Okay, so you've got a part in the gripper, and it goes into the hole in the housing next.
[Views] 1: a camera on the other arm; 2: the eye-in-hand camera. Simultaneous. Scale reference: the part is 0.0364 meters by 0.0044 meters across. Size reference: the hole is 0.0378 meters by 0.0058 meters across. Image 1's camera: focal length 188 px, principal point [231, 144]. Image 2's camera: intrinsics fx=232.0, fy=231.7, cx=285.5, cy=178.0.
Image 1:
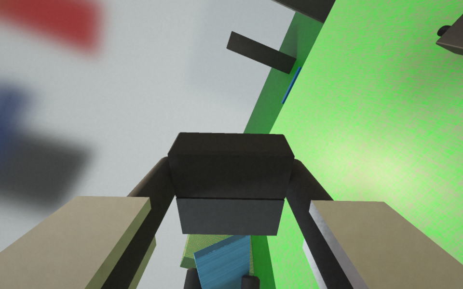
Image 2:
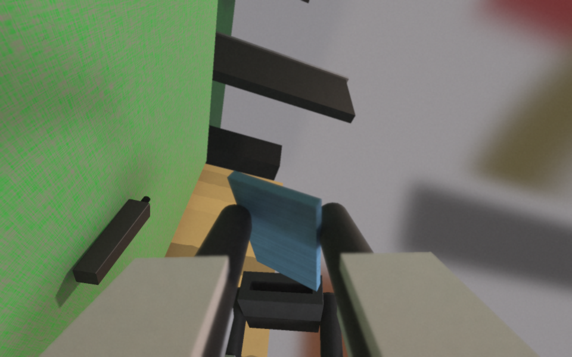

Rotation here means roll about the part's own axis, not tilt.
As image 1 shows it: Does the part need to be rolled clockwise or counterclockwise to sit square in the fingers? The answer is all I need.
clockwise
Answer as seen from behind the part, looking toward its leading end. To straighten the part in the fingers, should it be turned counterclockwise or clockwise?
counterclockwise
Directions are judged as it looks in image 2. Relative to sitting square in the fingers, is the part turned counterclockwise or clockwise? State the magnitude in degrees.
clockwise, 30°
